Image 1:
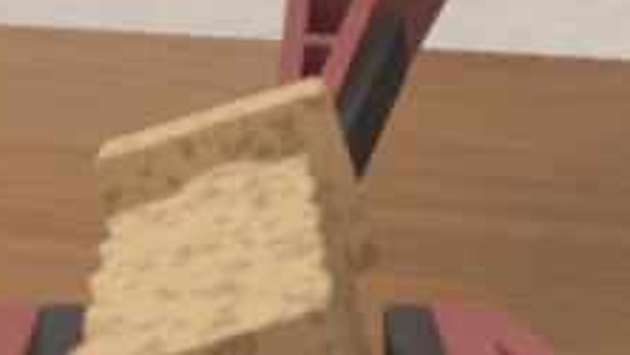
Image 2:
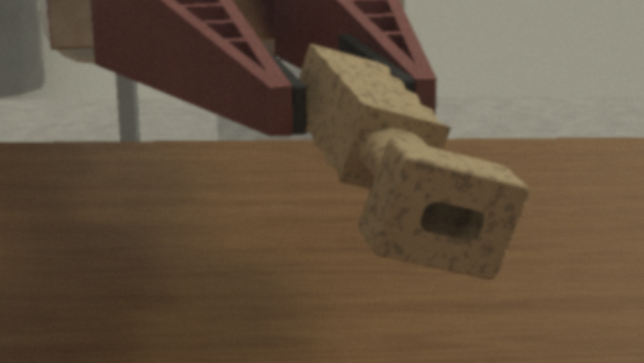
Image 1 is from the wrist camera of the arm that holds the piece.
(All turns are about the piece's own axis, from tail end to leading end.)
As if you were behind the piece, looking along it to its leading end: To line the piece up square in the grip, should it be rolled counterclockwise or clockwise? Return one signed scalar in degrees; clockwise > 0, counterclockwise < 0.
18
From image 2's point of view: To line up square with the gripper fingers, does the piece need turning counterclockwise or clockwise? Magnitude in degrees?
counterclockwise, 18°
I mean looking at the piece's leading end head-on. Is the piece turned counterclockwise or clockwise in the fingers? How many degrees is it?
clockwise, 18°
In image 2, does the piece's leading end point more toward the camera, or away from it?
toward
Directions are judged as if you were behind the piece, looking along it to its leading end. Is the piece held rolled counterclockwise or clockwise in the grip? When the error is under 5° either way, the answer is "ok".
counterclockwise
